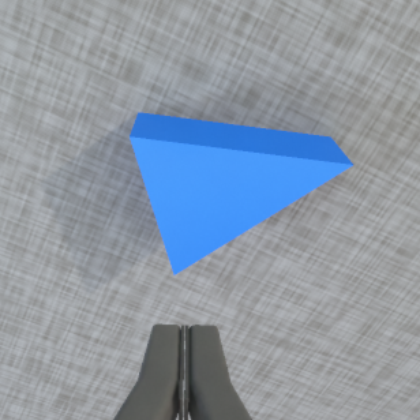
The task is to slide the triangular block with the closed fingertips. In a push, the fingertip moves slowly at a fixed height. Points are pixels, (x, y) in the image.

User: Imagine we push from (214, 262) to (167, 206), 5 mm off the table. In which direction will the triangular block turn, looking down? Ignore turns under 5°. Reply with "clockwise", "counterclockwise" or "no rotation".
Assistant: clockwise
